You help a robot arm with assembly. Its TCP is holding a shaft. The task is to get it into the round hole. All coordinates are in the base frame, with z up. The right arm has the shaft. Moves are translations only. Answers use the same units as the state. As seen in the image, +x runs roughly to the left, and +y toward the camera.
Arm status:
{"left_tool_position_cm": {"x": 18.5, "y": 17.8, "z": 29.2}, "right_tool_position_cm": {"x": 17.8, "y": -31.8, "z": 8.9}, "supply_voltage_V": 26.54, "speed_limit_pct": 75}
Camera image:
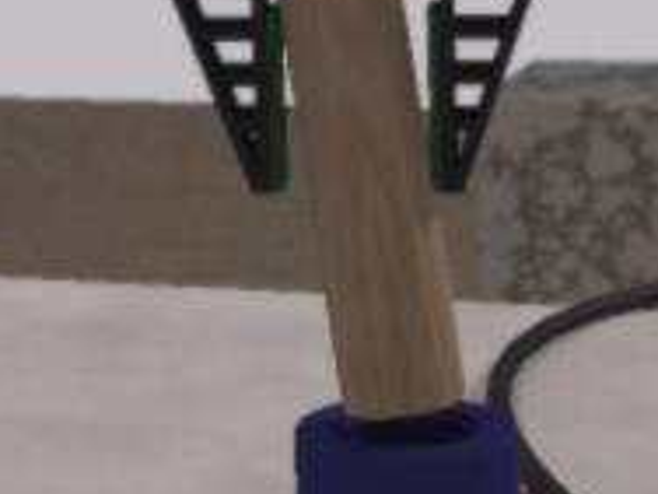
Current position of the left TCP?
{"x": 18.5, "y": 17.8, "z": 29.2}

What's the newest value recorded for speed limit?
75%
